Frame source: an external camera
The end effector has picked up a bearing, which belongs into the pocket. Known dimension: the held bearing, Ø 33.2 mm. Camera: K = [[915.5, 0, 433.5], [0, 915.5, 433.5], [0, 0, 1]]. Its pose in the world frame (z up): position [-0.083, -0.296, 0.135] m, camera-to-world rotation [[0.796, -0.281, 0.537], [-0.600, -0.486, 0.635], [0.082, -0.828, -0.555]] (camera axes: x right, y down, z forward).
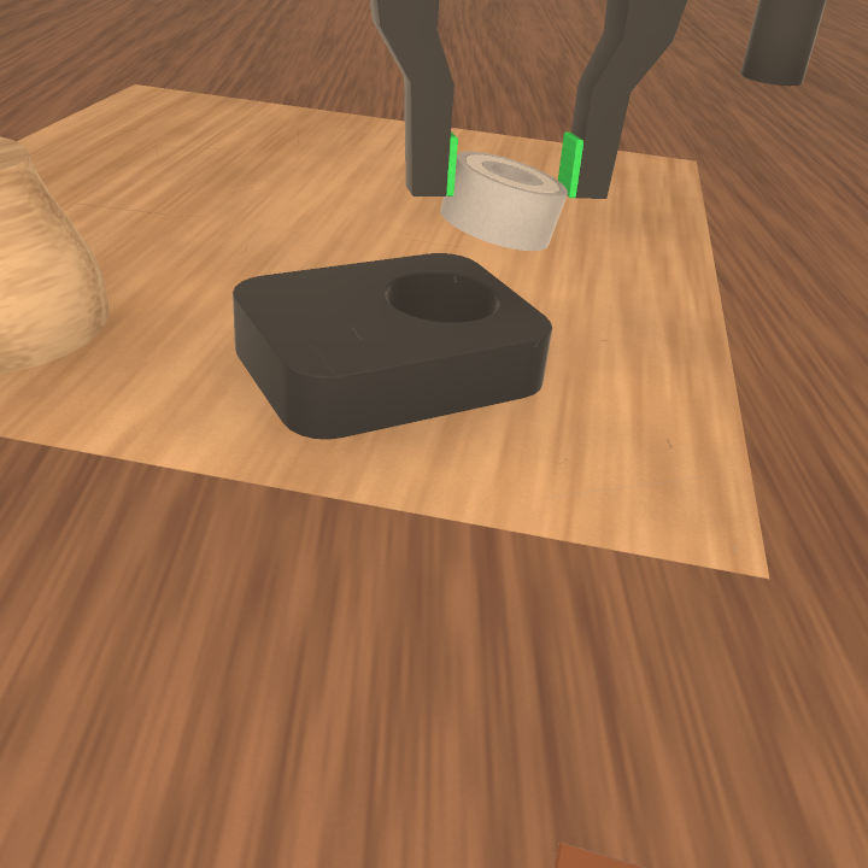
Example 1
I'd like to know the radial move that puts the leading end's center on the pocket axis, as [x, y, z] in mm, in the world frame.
[-15.4, 2.1, 0.0]
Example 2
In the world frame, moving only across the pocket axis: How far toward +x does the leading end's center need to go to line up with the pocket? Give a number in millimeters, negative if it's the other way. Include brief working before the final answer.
Move to the right ≈ -12.9 mm, along [0.75, -0.66, 0.00]
Move away from the viewer ≈ -8.6 mm, along [0.66, 0.75, 0.00]
x: -12.9 × 0.75 + -8.6 × 0.66 = -15.4 mm
Final answer: -15.4
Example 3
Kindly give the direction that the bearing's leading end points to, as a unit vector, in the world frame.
[-0.19, 0.08, -0.98]
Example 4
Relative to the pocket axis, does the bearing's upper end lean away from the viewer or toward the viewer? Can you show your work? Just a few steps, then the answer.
If it were straight, the bearing would be seen about 69° from end-on
It's seen about 74° from end-on
Its upper end leans 74 - 69 = 5° away from the viewer, so its leading end points toward the viewer
Final answer: Away
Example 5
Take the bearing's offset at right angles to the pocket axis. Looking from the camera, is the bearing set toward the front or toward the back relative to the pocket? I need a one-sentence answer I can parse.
It is set toward the back.
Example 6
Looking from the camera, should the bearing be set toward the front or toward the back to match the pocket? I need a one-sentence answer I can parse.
It should be set toward the front.
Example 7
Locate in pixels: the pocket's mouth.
(442, 295)
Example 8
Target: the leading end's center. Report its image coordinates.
(494, 226)
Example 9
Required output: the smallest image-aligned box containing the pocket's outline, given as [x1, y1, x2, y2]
[386, 272, 498, 321]
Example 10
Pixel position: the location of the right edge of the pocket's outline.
(498, 301)
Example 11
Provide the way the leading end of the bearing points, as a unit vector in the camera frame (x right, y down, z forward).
[-0.28, 0.83, 0.49]
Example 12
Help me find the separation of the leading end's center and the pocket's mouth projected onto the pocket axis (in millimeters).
19.6
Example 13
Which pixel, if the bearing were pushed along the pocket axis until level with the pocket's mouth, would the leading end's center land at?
(486, 288)
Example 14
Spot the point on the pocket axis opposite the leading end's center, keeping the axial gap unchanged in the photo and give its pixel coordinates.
(448, 232)
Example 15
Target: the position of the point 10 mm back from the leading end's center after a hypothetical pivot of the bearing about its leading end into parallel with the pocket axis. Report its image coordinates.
(498, 192)
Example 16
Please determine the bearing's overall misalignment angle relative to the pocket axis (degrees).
12
